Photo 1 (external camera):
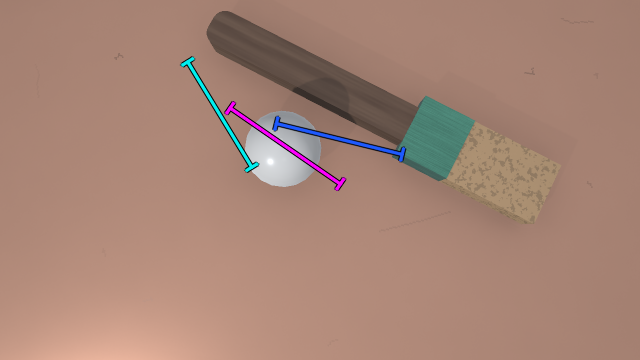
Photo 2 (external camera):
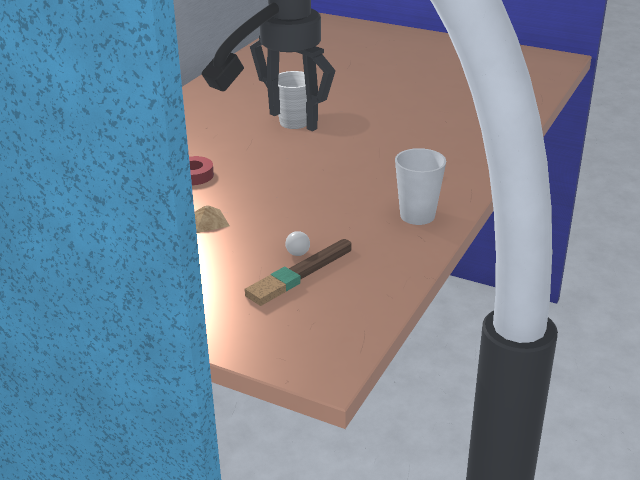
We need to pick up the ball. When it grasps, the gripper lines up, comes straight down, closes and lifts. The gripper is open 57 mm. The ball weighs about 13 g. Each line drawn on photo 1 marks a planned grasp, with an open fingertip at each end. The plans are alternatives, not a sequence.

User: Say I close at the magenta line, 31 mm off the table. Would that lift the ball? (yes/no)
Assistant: no

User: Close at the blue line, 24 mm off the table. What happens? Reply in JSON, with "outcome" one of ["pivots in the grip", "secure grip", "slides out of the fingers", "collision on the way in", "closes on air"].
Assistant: {"outcome": "collision on the way in"}
